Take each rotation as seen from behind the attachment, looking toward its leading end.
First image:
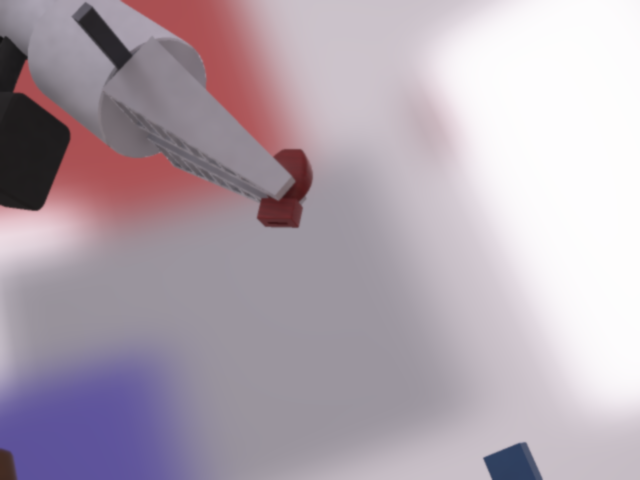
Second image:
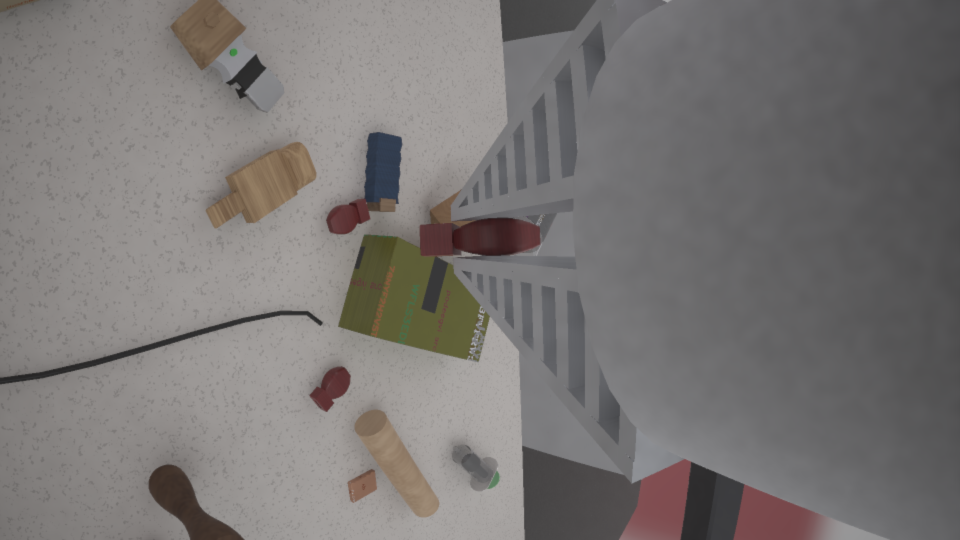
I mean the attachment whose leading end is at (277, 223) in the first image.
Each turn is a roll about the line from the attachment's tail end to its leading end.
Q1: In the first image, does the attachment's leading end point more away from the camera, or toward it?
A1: toward
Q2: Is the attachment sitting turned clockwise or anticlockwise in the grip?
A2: clockwise
